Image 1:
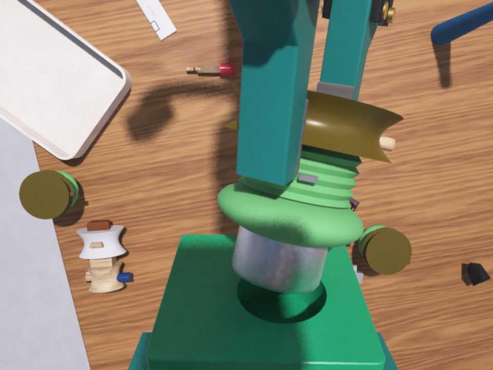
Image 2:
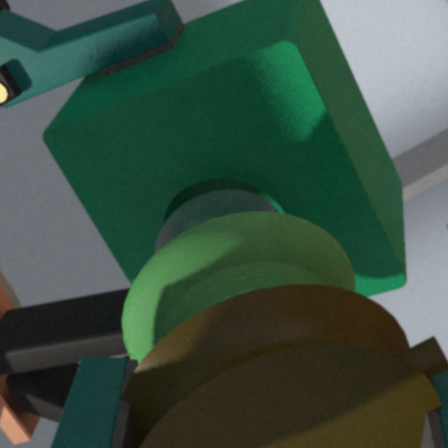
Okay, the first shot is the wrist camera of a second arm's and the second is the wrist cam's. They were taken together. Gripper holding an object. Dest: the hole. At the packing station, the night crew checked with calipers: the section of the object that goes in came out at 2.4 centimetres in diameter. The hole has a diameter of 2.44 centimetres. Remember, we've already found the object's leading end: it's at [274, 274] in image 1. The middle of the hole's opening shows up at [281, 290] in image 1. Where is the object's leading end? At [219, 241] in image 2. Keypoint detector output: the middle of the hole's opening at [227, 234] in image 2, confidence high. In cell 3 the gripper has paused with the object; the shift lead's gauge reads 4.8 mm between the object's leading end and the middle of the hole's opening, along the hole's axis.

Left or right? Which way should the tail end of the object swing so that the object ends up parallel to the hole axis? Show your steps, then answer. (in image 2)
Tip at [219, 241]
30 mm back along its center line: [260, 370]
If it were straight, that would be at [185, 364]
The difference has a component of 74.4 px right
At about 6.76 px/mm, that's 74.4 / 6.76 = 11.0 mm
Its tail end leans asin(11.0 / 30) = 22° that way, so its tip points left
Answer: Left

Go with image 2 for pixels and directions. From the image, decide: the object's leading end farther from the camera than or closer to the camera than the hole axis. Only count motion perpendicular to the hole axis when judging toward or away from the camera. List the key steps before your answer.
Image 2: tip at [219, 241], hole at [227, 234]
Image 1: tip at [274, 274], hole at [281, 290]
Let g be the gap along the axis, d the offset away from image 2's camera, and s the offset to the right in image 2
s ≈ -0.9 mm
In image 2 it looks 1.5 mm out along the axis: 0.61 g + 0.79 d = 1.5
In image 1 it looks 3.8 mm out along the axis: 0.76 g - 0.35 d + 0.54 s = 3.8
Solving: g = 4.8 mm, d = -1.8 mm
Answer: Closer
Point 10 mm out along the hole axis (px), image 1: [282, 260]
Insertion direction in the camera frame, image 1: [0.00, 0.90, 0.43]
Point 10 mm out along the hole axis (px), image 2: [217, 268]
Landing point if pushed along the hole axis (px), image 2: [224, 225]
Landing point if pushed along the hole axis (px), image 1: [273, 289]
